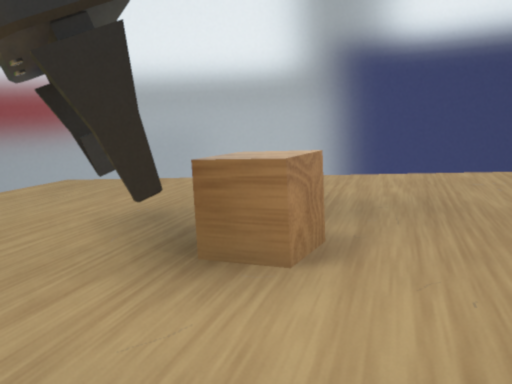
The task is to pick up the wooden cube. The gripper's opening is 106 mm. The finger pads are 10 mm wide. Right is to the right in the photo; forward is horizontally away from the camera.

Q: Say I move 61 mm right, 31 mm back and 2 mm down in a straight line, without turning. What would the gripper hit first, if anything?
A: Nothing
